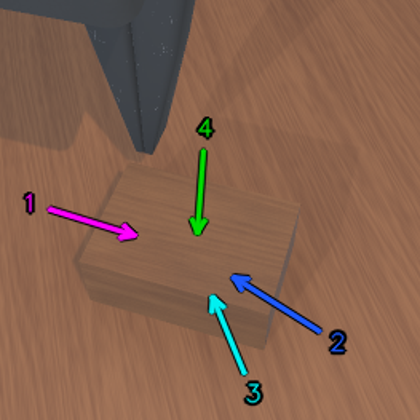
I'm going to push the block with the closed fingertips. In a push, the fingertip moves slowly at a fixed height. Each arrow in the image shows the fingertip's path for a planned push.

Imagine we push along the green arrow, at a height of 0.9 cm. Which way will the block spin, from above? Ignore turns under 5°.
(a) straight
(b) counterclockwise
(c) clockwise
a

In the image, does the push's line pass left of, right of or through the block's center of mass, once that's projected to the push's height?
Through it

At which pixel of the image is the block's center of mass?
(193, 252)

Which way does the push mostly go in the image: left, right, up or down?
down

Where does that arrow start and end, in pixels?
From (203, 151) to (197, 232)
